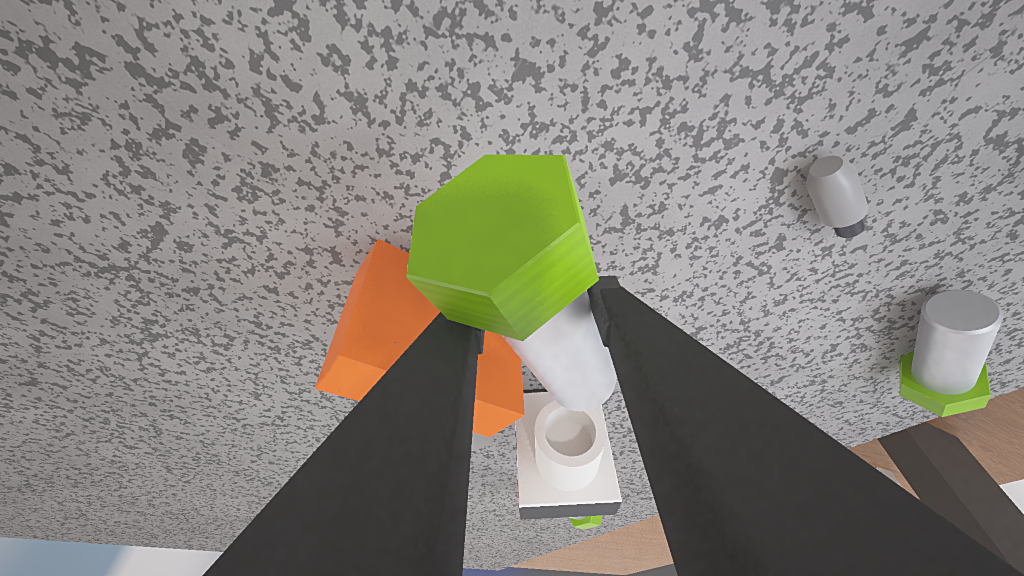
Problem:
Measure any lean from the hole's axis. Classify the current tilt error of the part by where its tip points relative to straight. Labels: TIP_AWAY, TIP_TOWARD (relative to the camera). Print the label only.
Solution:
TIP_AWAY
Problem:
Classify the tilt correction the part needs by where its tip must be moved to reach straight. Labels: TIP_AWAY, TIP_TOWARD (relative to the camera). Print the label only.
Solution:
TIP_TOWARD
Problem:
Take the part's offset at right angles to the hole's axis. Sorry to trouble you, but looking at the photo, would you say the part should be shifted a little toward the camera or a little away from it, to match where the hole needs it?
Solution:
away
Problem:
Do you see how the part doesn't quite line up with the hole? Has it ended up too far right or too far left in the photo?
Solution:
It's ended up too far right.
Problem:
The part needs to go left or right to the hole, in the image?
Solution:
Left
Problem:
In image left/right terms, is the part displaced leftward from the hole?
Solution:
No
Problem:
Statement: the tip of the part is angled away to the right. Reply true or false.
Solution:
true
